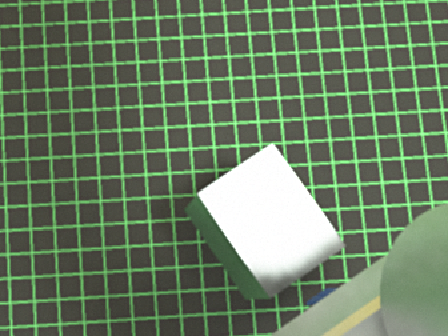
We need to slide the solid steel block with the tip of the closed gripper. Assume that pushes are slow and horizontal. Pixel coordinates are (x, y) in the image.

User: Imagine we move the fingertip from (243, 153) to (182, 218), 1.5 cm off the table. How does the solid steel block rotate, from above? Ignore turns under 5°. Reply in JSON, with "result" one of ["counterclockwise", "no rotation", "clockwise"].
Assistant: {"result": "counterclockwise"}
